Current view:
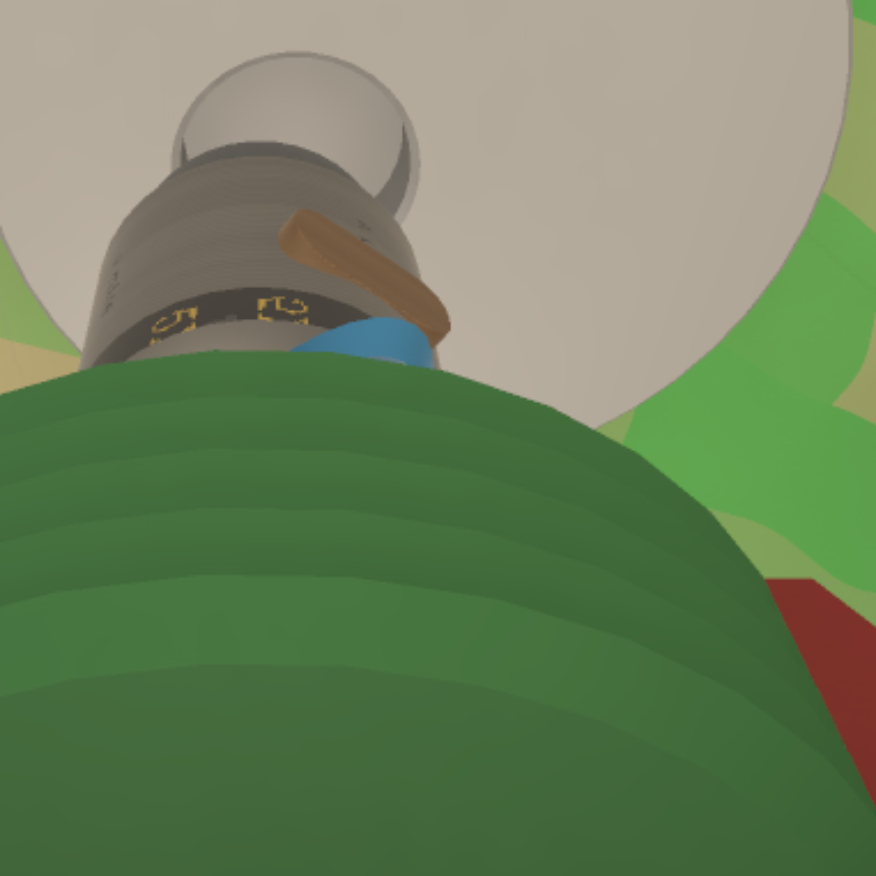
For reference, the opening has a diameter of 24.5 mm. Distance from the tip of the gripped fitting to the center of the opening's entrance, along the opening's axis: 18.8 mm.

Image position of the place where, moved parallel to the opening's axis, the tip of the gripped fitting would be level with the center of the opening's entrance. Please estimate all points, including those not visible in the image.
(259, 167)
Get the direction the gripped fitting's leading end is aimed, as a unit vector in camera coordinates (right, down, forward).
[0.00, -0.49, 0.87]
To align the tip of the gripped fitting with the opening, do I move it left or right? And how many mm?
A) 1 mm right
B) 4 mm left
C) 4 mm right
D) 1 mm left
C
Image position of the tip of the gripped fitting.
(259, 251)
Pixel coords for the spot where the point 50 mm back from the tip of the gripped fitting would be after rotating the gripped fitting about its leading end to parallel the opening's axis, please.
(259, 646)
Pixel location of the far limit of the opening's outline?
(297, 272)
